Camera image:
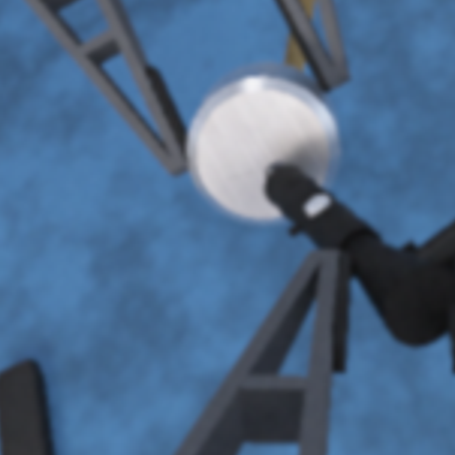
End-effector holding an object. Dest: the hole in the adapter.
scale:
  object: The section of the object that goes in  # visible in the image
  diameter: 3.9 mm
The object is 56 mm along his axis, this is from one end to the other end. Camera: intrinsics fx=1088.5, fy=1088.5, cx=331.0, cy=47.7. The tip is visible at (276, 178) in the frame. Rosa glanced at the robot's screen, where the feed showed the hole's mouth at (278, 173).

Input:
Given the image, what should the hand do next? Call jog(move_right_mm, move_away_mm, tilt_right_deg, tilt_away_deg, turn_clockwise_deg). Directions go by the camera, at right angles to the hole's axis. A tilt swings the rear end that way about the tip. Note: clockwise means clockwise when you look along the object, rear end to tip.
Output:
jog(0.3, 0.0, -20, 2, 0)

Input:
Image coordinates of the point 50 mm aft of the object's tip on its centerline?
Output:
(403, 289)

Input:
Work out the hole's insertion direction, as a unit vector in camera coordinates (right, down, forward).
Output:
[-0.02, -0.17, 0.99]

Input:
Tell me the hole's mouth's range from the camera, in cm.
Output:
18.4 cm

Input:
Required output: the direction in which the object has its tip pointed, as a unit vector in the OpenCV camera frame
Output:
[-0.36, -0.17, 0.92]

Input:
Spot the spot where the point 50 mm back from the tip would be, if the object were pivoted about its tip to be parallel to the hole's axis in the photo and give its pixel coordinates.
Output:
(262, 296)

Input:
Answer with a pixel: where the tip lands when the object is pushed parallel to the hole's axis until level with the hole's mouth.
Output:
(276, 173)
